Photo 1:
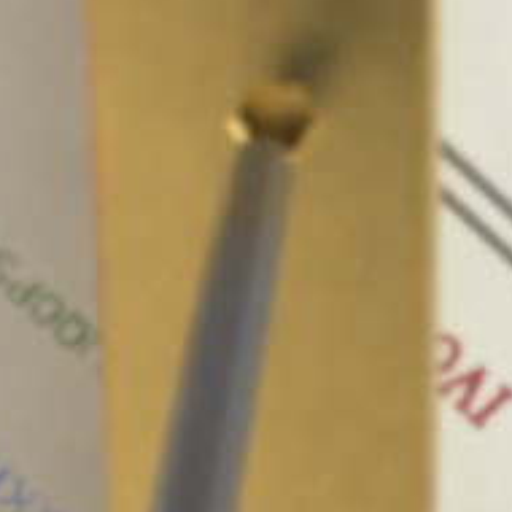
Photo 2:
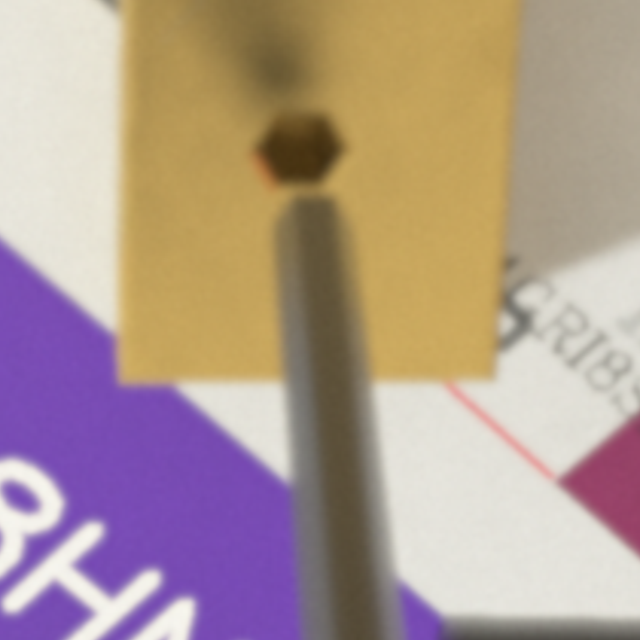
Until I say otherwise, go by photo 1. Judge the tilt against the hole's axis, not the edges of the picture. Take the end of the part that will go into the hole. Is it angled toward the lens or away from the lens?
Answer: Toward the lens
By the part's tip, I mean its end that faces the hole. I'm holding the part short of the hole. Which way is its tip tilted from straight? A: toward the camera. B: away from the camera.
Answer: A
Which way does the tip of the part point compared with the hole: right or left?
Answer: Left
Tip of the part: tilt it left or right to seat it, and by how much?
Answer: Right by 3°
